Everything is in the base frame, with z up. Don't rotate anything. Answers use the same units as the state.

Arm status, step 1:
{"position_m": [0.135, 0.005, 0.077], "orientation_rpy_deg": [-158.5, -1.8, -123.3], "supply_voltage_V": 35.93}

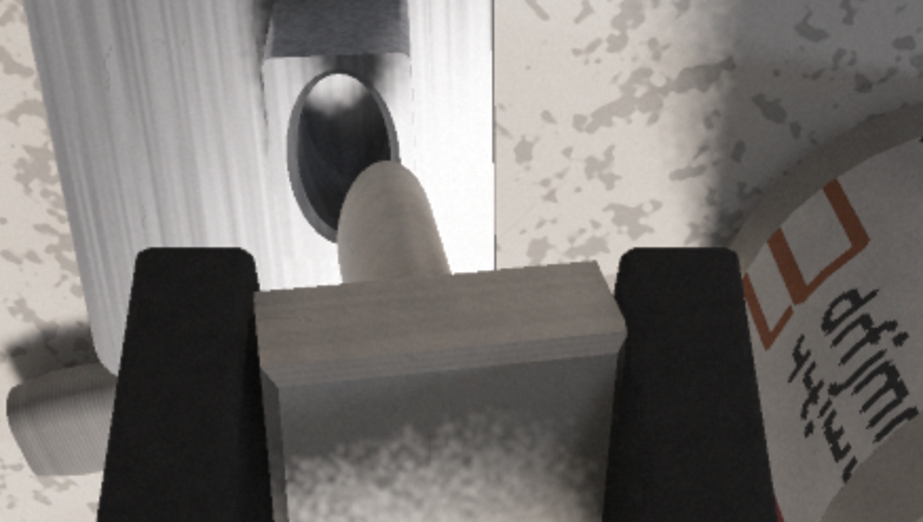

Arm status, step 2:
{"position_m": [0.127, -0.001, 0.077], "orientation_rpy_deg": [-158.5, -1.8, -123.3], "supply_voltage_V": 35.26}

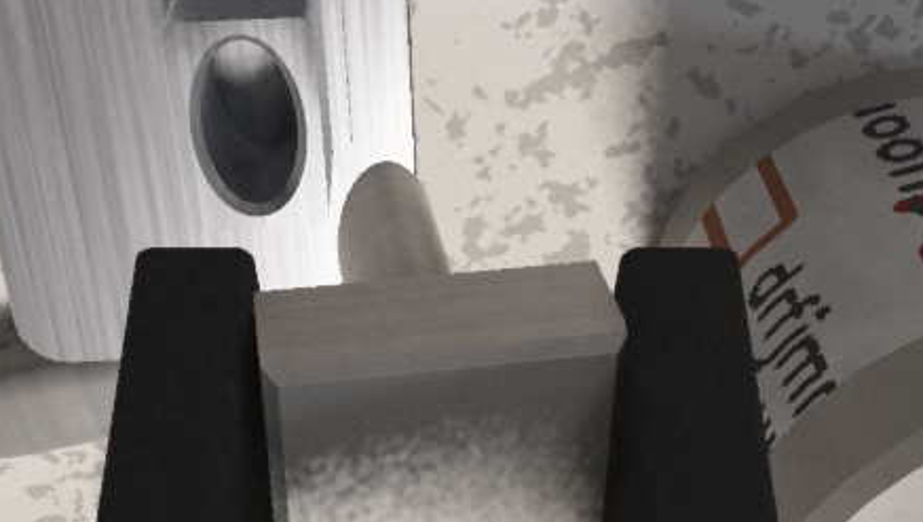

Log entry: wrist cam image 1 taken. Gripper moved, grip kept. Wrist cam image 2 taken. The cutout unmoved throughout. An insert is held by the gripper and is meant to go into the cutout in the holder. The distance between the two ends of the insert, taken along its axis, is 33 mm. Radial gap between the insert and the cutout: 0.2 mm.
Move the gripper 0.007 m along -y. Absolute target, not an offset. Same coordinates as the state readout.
[0.127, -0.008, 0.077]

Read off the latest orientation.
[-158.5, -1.8, -123.3]

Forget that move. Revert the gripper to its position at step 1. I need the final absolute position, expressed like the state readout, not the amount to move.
[0.135, 0.005, 0.077]
